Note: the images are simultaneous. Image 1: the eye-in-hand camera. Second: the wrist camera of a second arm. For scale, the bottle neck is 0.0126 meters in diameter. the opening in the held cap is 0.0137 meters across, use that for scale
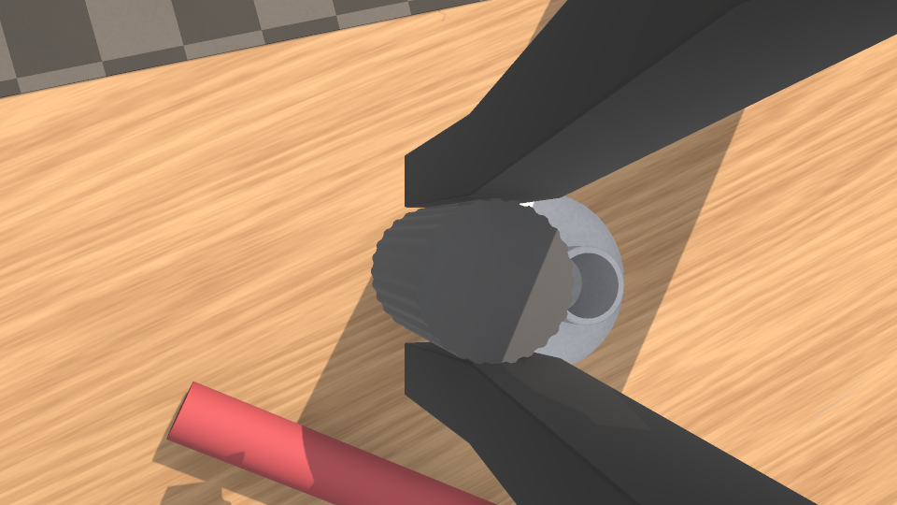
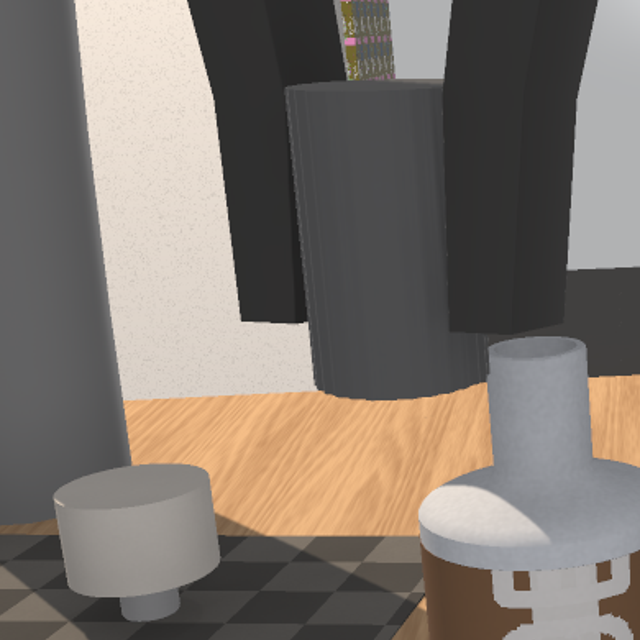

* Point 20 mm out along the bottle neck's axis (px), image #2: (524, 186)
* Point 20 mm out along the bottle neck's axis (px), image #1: (649, 290)
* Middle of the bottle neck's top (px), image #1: (588, 285)
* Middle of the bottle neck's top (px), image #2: (535, 347)
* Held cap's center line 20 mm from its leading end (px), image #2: (388, 193)
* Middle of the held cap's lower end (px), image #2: (403, 376)
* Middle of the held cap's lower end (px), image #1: (433, 270)

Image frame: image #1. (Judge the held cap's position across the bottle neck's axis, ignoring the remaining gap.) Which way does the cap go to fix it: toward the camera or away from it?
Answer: Away from the camera, 25.7 mm.

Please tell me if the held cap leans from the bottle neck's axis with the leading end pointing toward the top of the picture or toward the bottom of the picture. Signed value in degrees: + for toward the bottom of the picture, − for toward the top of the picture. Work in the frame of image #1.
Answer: -1.4

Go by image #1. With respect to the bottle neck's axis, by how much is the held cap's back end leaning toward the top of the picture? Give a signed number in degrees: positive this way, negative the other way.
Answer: -1.4
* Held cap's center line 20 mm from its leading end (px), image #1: (469, 277)
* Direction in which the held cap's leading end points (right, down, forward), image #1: [-0.24, -0.03, 0.97]

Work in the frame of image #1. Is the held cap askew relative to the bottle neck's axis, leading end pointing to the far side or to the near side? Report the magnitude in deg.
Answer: Far side, 0.5°

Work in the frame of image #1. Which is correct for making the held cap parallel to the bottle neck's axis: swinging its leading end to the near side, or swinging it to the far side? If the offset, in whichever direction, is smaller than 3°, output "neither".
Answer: neither
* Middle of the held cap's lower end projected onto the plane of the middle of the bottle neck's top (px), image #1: (430, 270)
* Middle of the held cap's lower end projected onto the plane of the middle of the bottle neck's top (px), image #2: (405, 397)
